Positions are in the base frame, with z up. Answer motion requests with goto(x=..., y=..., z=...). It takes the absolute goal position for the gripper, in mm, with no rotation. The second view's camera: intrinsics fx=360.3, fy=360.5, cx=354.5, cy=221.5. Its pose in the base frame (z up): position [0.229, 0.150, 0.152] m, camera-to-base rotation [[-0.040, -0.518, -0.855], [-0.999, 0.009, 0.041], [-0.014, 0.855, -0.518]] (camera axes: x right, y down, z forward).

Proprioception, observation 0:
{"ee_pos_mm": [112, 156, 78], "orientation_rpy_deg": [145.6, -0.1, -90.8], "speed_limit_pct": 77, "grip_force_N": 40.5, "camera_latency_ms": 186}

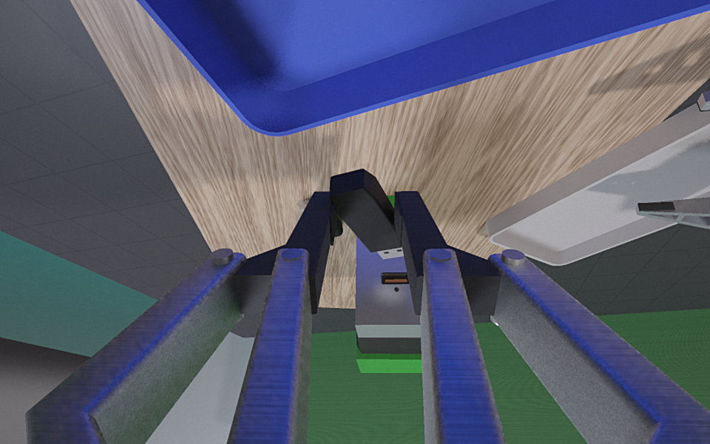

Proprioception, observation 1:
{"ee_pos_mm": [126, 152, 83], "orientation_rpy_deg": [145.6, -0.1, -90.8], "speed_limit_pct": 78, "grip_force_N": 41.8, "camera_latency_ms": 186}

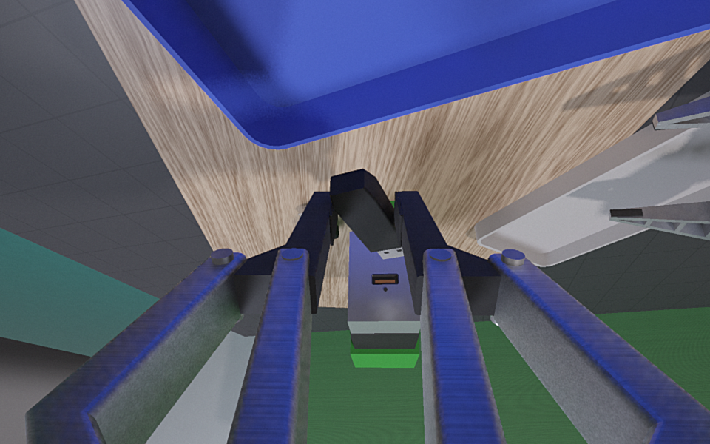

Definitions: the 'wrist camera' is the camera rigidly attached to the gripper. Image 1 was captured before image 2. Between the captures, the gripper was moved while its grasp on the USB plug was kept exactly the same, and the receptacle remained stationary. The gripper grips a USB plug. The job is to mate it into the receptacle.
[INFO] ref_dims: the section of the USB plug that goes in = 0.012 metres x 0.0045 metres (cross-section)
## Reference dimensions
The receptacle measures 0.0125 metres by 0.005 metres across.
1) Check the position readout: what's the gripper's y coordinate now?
152 mm

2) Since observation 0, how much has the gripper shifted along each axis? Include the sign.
[14, -4, 5]

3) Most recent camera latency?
186 ms
